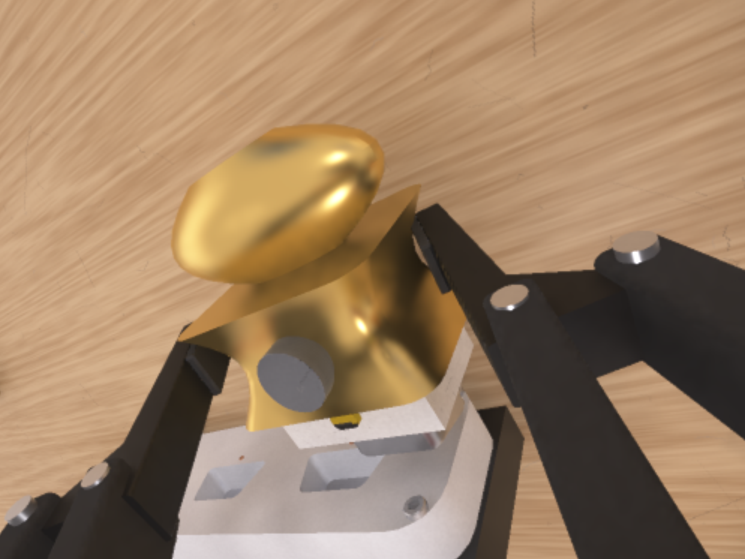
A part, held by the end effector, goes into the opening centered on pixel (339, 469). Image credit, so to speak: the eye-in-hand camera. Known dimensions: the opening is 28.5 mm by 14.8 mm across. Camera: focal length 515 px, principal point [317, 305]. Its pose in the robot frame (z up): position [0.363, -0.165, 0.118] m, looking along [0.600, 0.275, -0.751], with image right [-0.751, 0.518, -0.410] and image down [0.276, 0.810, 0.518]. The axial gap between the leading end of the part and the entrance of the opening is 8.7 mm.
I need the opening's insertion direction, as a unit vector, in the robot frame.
[0.00, 1.00, 0.00]

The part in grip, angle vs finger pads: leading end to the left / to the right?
right

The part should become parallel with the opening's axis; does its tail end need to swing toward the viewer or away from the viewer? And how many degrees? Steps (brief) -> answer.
Leading end at [407, 432]
50 mm back along its center line: [292, 256]
If it were straight, that would be at [295, 254]
The difference has a component of 0.3 px toward the viewer
At about 0.93 px/mm, that's 0.3 / 0.93 = 0.3 mm
Its tail end leans asin(0.3 / 50) = 0° that way
So: 0°

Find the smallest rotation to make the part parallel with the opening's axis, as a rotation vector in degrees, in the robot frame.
[1, 0, 0]

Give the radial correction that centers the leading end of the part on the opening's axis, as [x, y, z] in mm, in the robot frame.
[26.3, 0.0, 0.4]

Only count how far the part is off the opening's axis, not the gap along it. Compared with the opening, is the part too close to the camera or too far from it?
Too close
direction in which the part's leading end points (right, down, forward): [0.53, 0.80, 0.28]
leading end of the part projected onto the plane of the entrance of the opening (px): [424, 458]
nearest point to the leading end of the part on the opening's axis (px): [322, 445]
